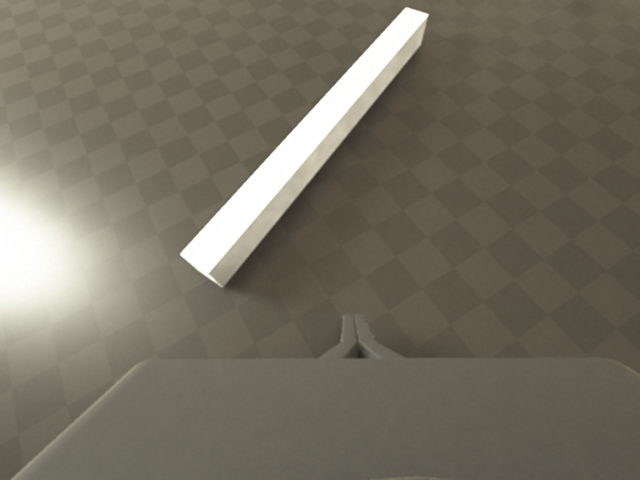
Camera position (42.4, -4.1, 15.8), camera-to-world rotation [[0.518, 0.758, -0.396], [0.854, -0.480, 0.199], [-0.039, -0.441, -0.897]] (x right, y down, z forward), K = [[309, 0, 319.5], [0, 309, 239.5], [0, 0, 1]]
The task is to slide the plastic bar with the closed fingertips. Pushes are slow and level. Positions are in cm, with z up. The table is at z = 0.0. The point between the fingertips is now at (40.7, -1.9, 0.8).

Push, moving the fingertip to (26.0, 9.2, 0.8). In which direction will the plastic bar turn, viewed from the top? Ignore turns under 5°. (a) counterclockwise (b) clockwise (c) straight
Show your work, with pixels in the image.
The push goes from (353, 329) to (367, 73).
In the image, it goes mostly up.
The center of mass is at (330, 123).
The push's line passes right of the center of mass.
Pushing up, right of the center of mass, turns it counterclockwise.
Answer: a
